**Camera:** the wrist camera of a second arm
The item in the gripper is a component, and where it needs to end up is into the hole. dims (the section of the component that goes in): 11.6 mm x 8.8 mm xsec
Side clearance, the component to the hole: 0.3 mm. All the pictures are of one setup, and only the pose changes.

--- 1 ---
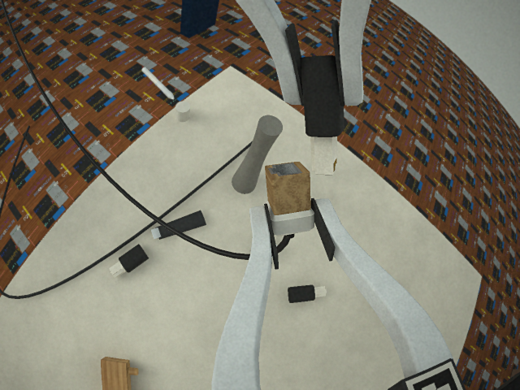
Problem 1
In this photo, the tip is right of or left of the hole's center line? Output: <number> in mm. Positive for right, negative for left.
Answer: 16.2
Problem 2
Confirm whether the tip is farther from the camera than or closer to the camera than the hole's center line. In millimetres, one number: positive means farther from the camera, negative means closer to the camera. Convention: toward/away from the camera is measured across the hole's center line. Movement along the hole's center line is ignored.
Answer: -3.2
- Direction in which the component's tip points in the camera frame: [0.11, 0.90, 0.41]

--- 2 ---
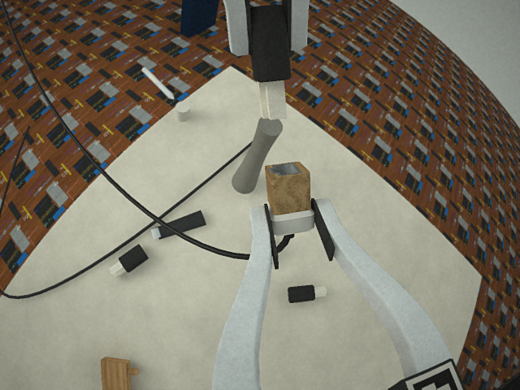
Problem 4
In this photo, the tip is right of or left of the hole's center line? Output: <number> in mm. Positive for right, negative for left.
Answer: -2.7
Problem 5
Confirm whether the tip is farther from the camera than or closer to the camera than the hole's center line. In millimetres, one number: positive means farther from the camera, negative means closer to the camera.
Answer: 4.4
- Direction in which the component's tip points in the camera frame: [0.11, 0.86, 0.50]

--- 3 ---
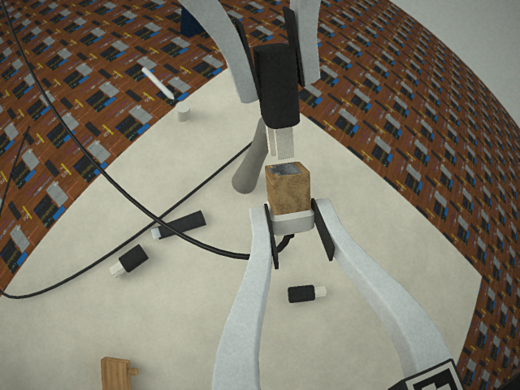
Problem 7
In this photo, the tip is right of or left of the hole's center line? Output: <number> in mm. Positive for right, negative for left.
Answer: -1.0
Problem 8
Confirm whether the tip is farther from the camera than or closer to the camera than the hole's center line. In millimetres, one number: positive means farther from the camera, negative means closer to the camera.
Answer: 4.0
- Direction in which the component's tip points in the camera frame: [0.12, 0.75, 0.65]

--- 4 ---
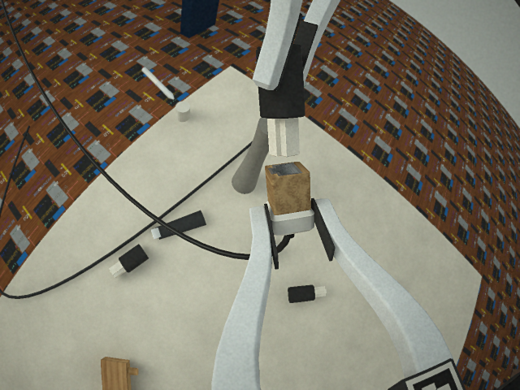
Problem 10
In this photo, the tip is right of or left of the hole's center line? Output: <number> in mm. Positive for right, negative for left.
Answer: -0.5
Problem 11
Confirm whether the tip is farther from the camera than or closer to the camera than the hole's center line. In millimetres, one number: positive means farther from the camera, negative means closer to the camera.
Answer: 2.1
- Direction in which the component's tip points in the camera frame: [0.07, 0.93, 0.35]

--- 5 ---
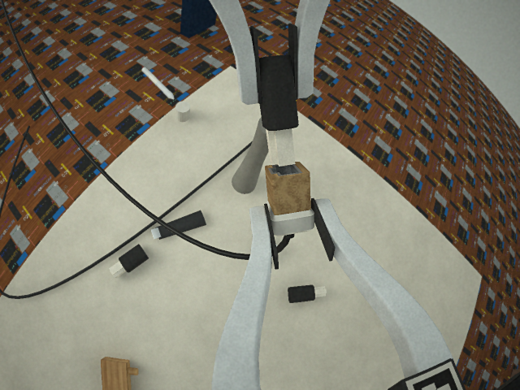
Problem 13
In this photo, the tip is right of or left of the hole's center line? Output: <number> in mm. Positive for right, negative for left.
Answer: -0.8
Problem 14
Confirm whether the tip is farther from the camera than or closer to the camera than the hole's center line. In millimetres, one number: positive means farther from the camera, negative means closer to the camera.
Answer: 4.1
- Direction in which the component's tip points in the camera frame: [0.13, 0.91, 0.39]

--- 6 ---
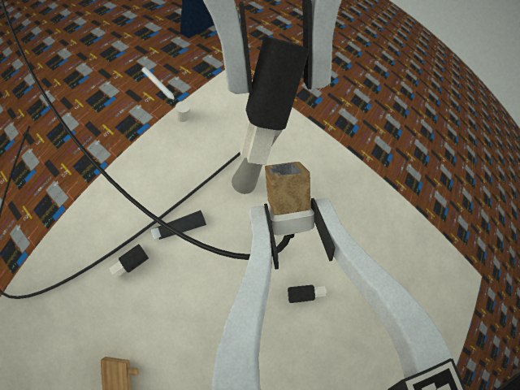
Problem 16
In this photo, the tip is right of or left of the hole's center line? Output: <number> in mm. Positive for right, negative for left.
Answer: -11.8
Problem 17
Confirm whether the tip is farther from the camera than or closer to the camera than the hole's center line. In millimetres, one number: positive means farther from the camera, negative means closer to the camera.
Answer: -6.8
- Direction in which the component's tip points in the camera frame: [-0.24, 0.78, 0.57]

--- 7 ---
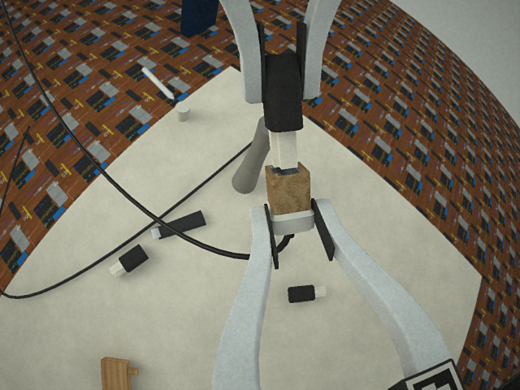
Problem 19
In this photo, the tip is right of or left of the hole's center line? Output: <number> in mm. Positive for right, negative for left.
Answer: 0.0
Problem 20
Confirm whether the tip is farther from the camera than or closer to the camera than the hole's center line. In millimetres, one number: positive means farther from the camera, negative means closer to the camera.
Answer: 0.0
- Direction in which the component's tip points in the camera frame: [0.09, 0.91, 0.40]
